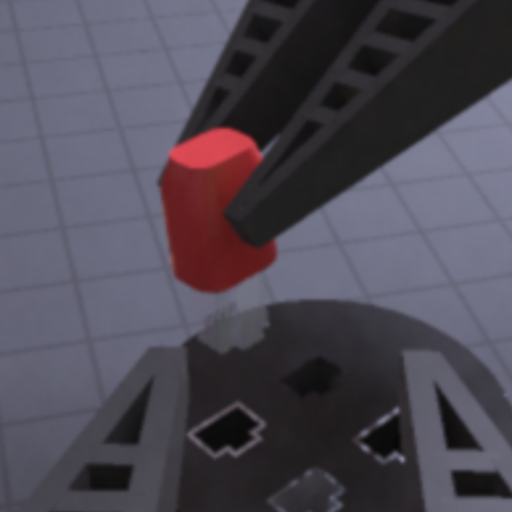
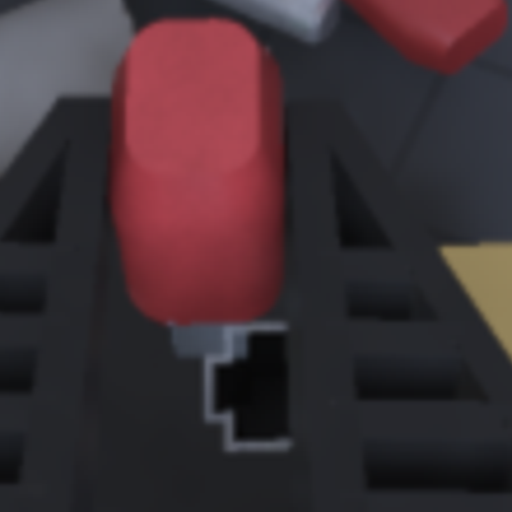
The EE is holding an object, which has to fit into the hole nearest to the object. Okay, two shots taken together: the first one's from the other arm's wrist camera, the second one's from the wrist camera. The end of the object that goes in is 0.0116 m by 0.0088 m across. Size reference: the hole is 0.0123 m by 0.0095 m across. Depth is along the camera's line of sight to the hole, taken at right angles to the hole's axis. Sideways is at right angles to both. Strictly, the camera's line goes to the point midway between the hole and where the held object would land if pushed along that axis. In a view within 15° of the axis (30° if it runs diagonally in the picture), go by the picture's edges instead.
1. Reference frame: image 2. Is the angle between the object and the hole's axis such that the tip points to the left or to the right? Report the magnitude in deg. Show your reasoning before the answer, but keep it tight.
Tip at [211, 298]
30 mm back along its center line: [197, 148]
If it were straight, that would be at [150, 158]
The difference has a component of 47.7 px to the right
At about 12.8 px/mm, that's 47.7 / 12.8 = 3.7 mm
Its upper end leans asin(3.7 / 30) = 7° that way, so its tip points to the left
Final answer: 7° left
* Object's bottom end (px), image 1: [233, 333]
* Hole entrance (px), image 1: [226, 429]
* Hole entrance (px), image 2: [266, 385]
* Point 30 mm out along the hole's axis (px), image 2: [222, 280]
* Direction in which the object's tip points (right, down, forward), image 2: [0.05, 0.49, 0.87]
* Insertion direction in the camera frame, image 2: [0.17, 0.47, 0.87]
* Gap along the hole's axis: 26.7 mm
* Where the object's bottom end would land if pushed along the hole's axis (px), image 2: [251, 389]
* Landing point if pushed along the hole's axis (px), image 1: [233, 433]
